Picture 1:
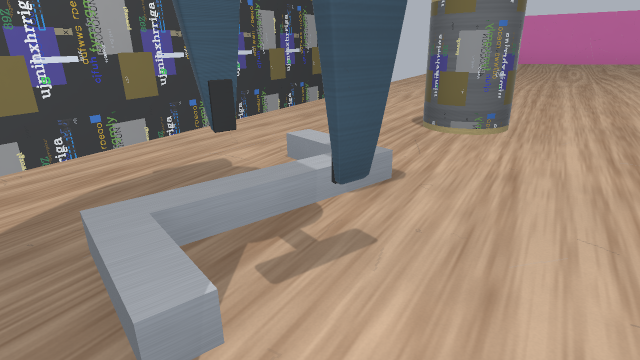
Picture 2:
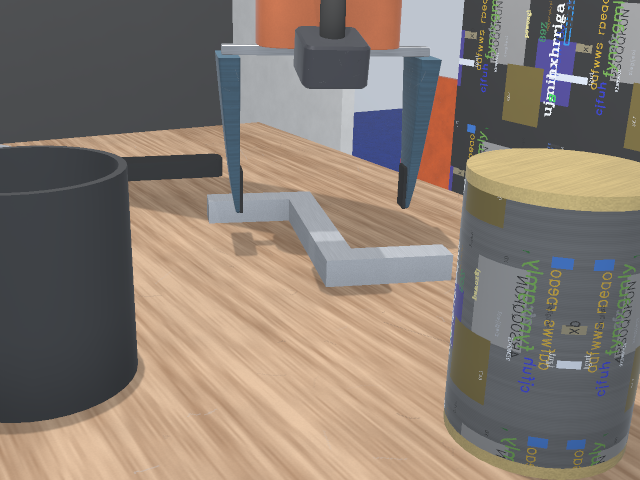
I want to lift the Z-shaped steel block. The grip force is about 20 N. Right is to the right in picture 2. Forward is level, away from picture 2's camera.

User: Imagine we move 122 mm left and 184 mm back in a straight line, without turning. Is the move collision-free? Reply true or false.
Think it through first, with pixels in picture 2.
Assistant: Path of the gripper's tip: [322, 208] to [50, 319]
Height above the table: 27 mm to 27 mm
After 135 mm, a finger hits the mug at [39, 146].
Answer: false
